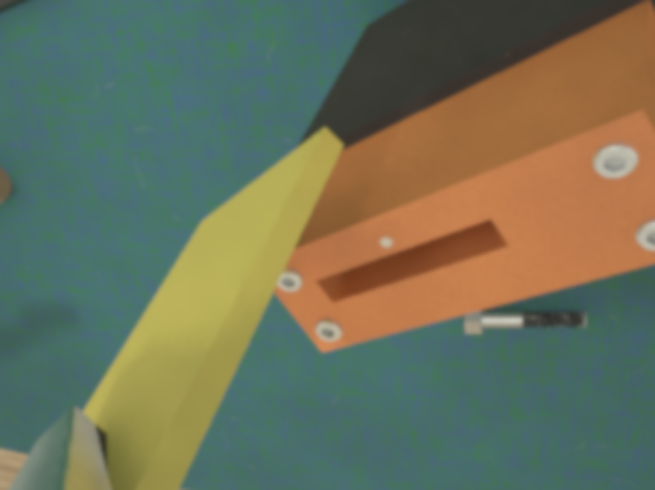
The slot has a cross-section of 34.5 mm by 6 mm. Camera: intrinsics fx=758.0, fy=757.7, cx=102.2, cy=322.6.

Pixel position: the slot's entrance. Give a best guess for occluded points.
(403, 265)
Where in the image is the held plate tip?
(266, 186)
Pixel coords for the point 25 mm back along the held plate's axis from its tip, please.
(218, 271)
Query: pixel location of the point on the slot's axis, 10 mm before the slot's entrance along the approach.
(391, 300)
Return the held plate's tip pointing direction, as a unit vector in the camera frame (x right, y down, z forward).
[0.44, -0.66, 0.61]
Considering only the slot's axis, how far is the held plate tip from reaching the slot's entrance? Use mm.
1.5 mm
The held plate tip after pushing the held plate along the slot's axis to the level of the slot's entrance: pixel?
(269, 181)
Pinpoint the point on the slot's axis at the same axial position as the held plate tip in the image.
(402, 270)
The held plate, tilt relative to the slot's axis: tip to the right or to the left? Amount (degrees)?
1° left
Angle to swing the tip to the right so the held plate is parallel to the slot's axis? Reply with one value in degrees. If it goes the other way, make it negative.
1
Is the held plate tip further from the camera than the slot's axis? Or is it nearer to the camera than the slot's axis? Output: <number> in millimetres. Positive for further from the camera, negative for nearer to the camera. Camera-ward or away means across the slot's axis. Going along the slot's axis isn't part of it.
-6.3
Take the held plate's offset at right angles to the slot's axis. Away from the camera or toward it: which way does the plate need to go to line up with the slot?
away
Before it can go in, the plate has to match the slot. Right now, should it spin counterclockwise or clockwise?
clockwise
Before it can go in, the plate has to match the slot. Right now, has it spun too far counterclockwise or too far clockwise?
counterclockwise
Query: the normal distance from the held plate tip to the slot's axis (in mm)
28.5
